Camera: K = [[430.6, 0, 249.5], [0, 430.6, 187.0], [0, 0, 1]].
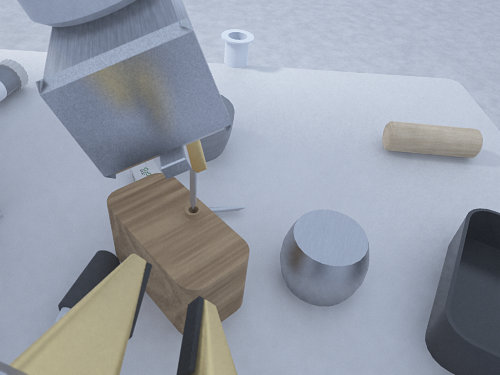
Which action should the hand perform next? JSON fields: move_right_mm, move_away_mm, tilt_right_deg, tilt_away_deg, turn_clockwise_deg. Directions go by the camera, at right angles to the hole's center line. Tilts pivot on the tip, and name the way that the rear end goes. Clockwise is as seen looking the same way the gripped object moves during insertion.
{"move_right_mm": 0.1, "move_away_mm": 0.0, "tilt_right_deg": 0, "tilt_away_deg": 0, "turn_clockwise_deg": 0}
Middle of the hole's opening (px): [193, 209]
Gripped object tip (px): [193, 209]
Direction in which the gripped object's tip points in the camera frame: [-0.09, 0.74, 0.66]
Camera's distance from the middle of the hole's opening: 24.9 cm
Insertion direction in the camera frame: [-0.09, 0.74, 0.66]
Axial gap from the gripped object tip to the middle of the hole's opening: 0.2 mm
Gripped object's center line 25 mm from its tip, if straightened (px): [193, 175]
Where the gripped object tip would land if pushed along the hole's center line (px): [193, 209]
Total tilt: 0 deg
